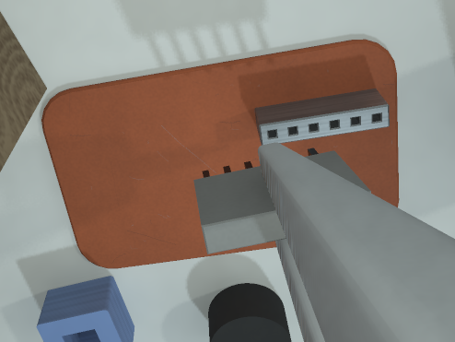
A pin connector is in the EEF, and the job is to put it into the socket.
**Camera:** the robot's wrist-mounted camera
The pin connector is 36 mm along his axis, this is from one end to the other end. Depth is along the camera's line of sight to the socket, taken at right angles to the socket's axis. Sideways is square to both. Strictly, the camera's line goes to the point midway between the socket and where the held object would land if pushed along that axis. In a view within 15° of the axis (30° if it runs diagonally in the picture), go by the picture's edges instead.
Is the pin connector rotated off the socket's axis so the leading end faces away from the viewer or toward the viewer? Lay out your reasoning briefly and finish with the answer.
If it were straight, the pin connector would be seen about 28° from end-on
It's seen about 21° from end-on
Its back end leans 28 - 21 = 7° toward the viewer, so its leading end points away from the viewer
=> away
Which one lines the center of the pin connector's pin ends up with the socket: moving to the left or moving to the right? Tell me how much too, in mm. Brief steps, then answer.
Leading end at (258, 162), socket at (324, 126)
Gap along the axis ≈ 9.2 mm
Pushed straight in, it lands at (254, 146)
Its miss has a component of 72.4 px to the left
Scale that way ≈ 4.11 px/mm
Offset = 72.4 / 4.11 = 17.6 mm
=> 17.6 mm right
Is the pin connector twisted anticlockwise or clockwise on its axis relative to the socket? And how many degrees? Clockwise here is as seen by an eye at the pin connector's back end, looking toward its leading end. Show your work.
Across its leading end, its midline runs from (202, 174) to (314, 150)
Matched to the socket, that would run from (202, 172) to (314, 152)
So it's rolled about 2° anticlockwise
=> 2 deg anticlockwise
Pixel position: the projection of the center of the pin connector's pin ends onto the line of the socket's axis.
(331, 142)
